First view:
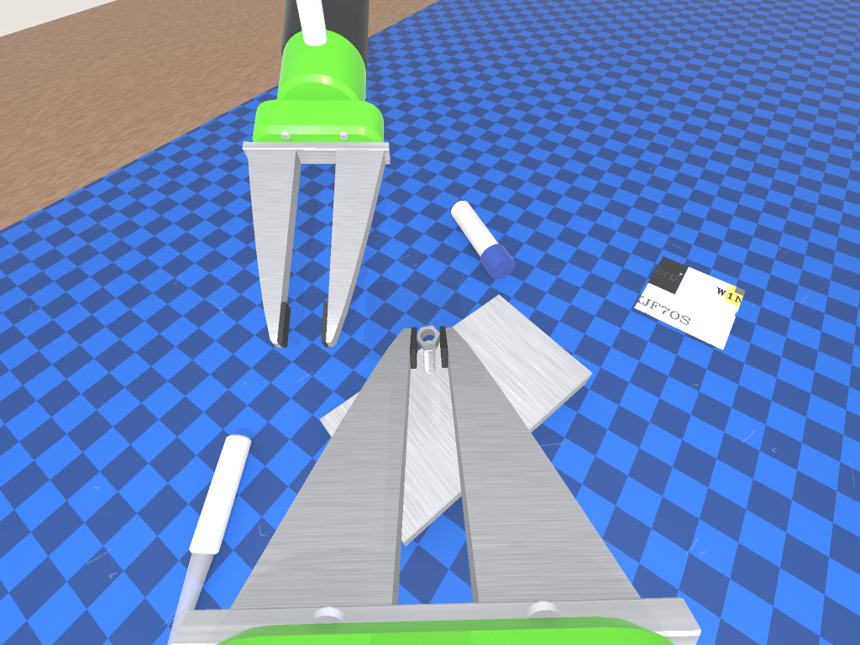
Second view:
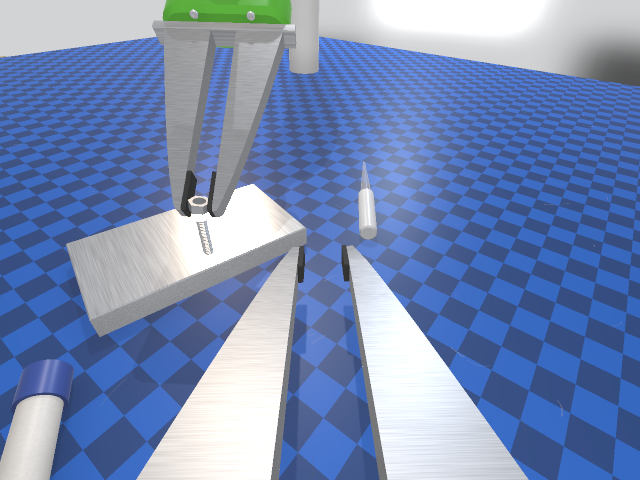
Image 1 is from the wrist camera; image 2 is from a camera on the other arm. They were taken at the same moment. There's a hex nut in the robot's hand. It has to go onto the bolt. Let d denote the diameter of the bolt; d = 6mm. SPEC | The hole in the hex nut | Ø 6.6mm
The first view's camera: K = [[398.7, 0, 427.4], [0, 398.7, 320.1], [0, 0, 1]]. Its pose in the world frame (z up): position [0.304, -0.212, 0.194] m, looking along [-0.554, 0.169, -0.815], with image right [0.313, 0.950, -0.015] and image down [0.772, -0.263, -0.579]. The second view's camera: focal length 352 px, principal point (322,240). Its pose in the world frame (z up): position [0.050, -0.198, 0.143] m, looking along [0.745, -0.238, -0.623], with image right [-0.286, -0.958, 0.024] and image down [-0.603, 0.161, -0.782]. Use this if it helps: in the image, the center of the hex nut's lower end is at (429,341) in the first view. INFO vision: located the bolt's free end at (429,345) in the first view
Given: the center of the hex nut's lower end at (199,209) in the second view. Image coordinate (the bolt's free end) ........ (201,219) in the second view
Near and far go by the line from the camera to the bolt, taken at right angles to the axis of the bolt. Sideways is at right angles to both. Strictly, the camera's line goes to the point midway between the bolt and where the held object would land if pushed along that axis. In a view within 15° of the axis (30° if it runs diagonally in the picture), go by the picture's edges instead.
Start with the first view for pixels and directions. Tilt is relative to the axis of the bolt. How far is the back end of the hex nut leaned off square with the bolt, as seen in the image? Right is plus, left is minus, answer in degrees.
-8°
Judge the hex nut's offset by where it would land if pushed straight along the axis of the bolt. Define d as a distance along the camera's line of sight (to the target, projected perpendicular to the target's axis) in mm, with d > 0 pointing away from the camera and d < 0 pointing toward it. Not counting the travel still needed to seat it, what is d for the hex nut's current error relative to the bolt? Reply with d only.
-1
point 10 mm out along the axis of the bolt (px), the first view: (429,333)
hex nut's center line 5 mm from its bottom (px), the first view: (427,335)
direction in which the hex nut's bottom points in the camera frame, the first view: [0.15, 0.54, 0.83]
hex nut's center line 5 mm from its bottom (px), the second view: (199,201)
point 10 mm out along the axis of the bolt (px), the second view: (197,202)
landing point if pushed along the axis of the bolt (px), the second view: (201,217)
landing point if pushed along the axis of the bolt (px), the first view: (429,347)
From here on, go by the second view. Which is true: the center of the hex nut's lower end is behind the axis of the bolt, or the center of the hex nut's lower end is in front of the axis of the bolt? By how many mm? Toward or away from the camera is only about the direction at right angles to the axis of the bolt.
behind, 1 mm
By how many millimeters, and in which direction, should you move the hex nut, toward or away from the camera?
1 mm toward the camera
